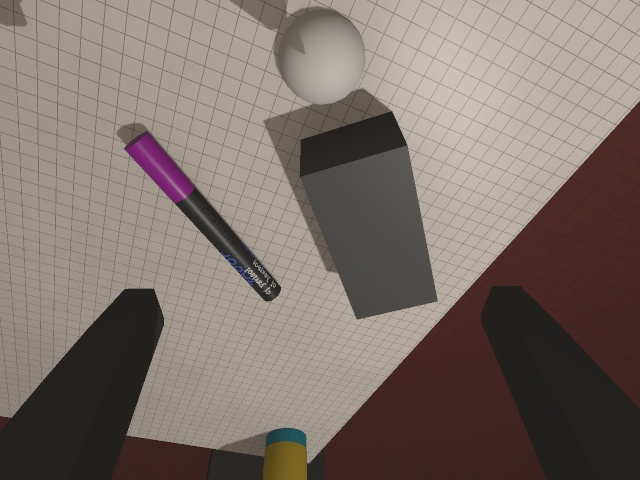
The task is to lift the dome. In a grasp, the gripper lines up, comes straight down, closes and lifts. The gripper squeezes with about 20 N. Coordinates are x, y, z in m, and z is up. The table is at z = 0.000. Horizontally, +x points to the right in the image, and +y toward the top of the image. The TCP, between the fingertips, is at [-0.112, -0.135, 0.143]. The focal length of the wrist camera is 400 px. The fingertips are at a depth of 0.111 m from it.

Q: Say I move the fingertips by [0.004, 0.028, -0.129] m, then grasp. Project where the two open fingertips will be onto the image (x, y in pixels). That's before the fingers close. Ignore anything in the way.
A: [228, 64] and [415, 66]

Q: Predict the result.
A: It slips out of the fingers as they lift.

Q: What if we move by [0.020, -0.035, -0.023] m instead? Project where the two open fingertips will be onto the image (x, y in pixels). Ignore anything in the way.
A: [254, 319] and [493, 317]

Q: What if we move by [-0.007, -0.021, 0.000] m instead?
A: [153, 350] and [447, 346]

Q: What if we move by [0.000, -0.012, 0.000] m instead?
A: [169, 331] and [475, 328]

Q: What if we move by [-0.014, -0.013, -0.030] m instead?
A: [152, 267] and [408, 265]

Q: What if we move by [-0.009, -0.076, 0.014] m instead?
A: [174, 475] and [421, 469]

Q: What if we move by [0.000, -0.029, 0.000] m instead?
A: [181, 365] and [463, 361]

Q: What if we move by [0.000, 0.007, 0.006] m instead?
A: [145, 304] and [501, 301]

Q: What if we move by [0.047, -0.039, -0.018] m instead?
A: [325, 337] and [565, 334]
